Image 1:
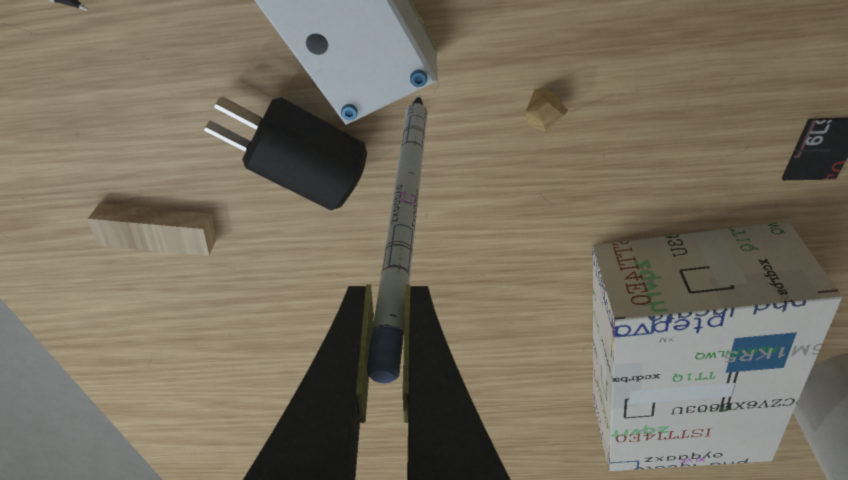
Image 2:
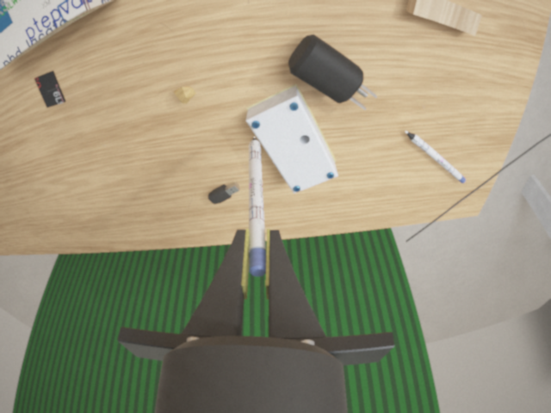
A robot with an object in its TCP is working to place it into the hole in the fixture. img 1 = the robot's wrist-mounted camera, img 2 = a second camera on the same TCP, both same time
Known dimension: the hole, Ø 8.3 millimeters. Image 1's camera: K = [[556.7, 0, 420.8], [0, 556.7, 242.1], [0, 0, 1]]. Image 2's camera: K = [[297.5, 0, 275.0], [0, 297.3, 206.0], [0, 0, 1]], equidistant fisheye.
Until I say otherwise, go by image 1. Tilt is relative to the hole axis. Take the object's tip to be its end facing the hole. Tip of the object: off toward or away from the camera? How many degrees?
Toward, 2°

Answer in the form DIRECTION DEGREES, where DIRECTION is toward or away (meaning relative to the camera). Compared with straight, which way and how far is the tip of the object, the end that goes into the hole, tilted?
toward 2

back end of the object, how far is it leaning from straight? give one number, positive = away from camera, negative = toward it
+2°

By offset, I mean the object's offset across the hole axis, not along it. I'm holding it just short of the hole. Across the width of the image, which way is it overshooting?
To the right.

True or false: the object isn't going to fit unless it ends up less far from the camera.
True

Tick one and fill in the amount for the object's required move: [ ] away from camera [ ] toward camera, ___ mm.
Toward camera, 4 mm

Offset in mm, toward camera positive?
-4 mm

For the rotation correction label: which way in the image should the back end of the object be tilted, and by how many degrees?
Right, 4°
